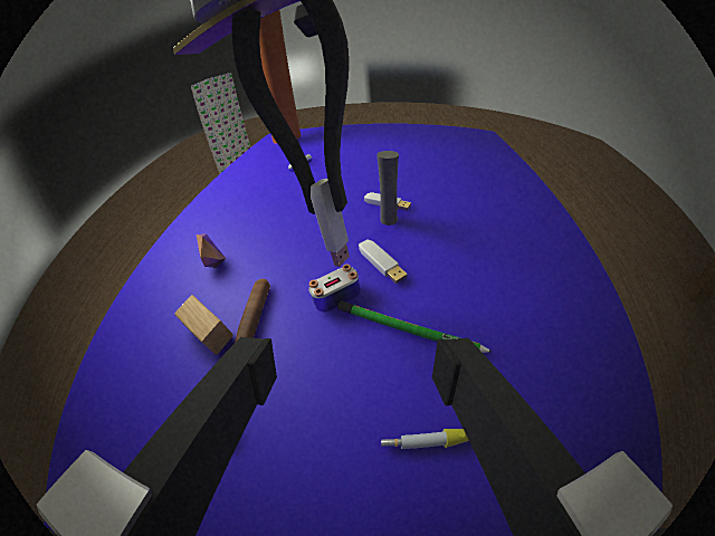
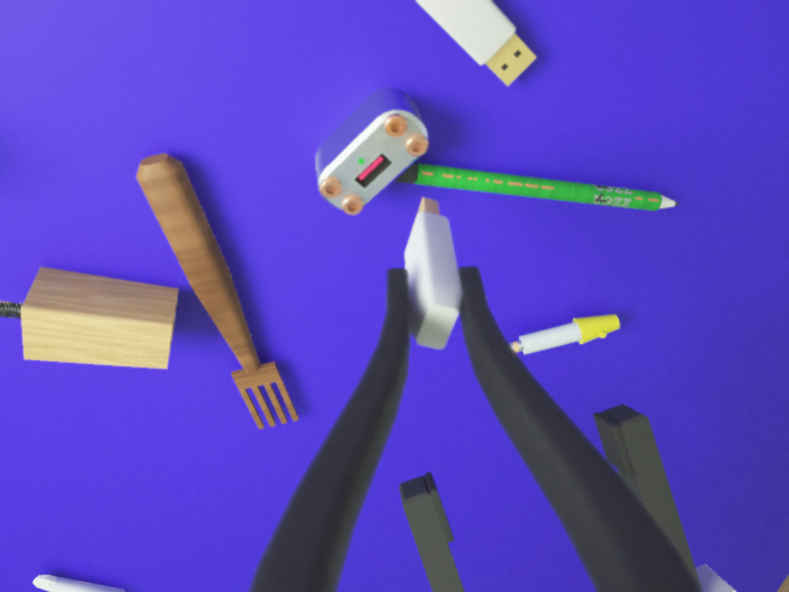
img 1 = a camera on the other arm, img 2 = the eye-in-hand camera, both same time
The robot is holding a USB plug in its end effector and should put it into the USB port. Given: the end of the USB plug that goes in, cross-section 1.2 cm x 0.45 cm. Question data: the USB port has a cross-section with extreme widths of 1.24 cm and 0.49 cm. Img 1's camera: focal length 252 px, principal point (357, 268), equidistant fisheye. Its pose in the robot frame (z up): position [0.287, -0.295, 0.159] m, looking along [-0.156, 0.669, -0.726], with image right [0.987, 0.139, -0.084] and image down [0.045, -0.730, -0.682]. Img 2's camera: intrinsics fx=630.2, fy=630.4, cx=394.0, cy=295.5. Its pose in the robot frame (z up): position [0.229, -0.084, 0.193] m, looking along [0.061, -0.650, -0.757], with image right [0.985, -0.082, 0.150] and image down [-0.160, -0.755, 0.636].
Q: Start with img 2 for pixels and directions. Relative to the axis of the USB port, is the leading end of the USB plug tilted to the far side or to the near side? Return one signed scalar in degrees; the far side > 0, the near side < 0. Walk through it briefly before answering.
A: Leading end at (424, 217)
50 mm back along its center line: (435, 317)
If it were straight, that would be at (465, 338)
The difference has a component of 26.1 px to the near side
At about 3.22 px/mm, that's 26.1 / 3.22 = 8.1 mm
Its rear end leans asin(8.1 / 50) = 9° that way, so its leading end points to the far side
Final answer: 9
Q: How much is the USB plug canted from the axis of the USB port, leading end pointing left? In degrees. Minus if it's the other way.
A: -6
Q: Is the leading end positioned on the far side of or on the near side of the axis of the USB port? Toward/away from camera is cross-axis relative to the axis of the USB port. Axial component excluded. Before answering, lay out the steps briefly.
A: Img 2: leading end at (424, 217), USB port at (373, 171)
Img 1: leading end at (342, 261), USB port at (332, 282)
Let g be the gap along the axis, d the offset away from img 2's camera, and s the offset to the right in img 2
s ≈ 10.5 mm
In img 2 it looks 16.1 mm out along the axis: 0.49 g + 0.87 d - 0.05 s = 16.1
In img 1 it looks 12.0 mm out along the axis: 0.66 g - 0.74 d - 0.16 s = 12.0
Solving: g = 25.8 mm, d = 4.6 mm
Final answer: far side
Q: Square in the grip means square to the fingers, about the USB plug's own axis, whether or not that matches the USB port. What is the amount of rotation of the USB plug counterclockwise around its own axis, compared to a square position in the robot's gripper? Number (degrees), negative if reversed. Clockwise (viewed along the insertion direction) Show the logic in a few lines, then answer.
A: Across its leading end, its midline runs from (416, 215) to (431, 219)
Square in the fingers, that would run from (416, 217) to (432, 217)
So it's rolled about 17° clockwise
Final answer: -17
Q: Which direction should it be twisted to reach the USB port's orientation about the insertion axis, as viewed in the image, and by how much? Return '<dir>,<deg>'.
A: clockwise,30
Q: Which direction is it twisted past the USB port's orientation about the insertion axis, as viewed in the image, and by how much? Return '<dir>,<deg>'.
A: counterclockwise,30
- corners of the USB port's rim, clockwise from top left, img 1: (323, 284), (338, 276), (341, 281), (326, 288)
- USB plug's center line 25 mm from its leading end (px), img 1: (332, 227)
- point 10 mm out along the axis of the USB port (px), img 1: (330, 273)
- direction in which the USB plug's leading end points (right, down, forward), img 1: [0.19, 0.78, 0.60]
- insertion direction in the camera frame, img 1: [0.08, 0.68, 0.73]
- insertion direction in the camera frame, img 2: [-0.15, -0.64, 0.76]
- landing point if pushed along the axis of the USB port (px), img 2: (409, 173)
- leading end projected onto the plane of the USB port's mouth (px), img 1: (346, 286)
